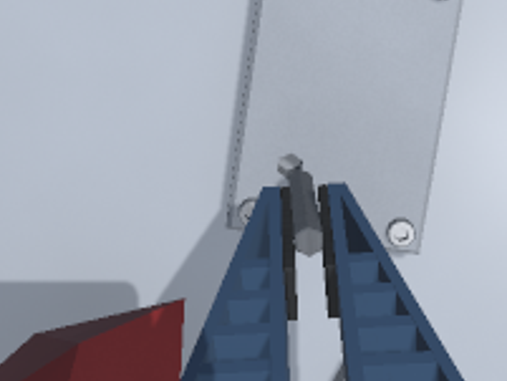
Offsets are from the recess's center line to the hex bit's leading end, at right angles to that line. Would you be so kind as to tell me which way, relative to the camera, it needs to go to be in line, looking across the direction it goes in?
Toward the camera

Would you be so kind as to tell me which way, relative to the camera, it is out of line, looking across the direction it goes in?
Away from the camera

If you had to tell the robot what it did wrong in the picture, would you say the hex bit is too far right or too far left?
I'd say it's too far right.

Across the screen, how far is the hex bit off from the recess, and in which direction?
1.9 mm to the right

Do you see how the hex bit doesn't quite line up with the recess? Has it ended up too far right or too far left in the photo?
It's ended up too far right.

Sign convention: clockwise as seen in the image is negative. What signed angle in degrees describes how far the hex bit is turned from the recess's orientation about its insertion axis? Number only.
12.2
